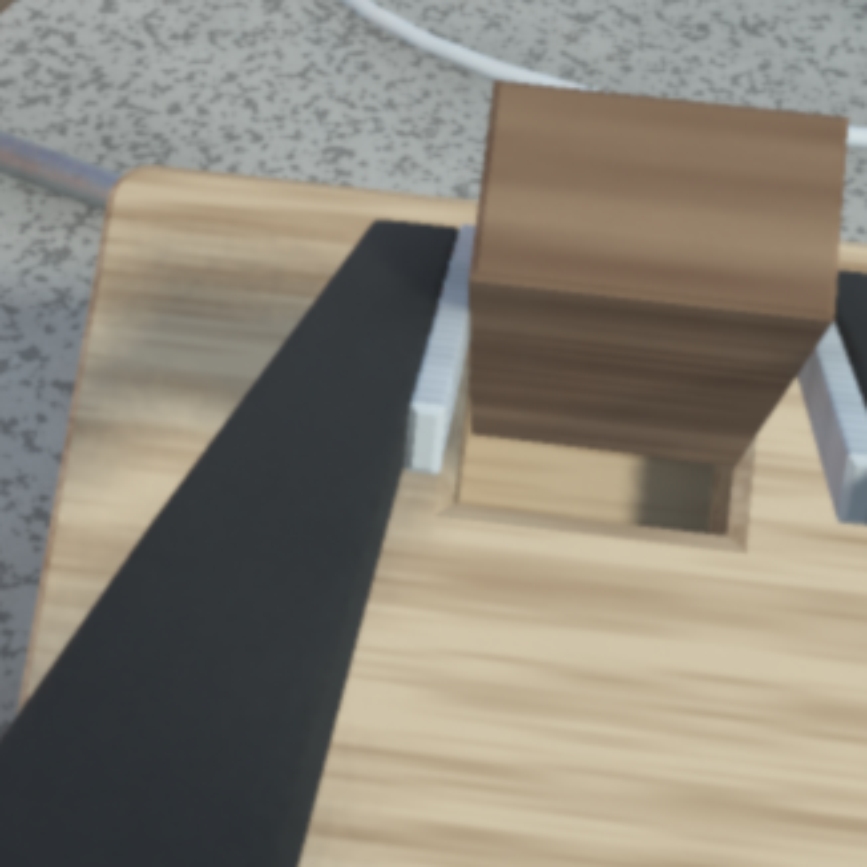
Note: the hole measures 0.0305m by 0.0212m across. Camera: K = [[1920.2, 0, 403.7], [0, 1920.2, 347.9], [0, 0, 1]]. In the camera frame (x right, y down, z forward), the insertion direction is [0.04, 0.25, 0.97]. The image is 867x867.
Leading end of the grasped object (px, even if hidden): [610, 375]
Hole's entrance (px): [600, 423]
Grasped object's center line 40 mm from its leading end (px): [650, 233]
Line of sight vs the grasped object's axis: 14.4°
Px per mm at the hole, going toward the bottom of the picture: 8.8
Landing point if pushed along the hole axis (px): [583, 472]
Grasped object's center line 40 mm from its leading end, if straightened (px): [650, 233]

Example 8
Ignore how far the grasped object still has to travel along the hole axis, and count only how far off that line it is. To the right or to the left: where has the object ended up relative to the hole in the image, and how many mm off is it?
To the left, 2.0 mm

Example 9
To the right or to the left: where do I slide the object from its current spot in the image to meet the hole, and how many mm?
To the right, 2.0 mm

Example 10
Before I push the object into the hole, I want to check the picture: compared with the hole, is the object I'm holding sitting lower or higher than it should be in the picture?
lower

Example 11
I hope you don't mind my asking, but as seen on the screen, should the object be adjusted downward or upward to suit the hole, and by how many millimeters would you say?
Upward, 5.6 mm
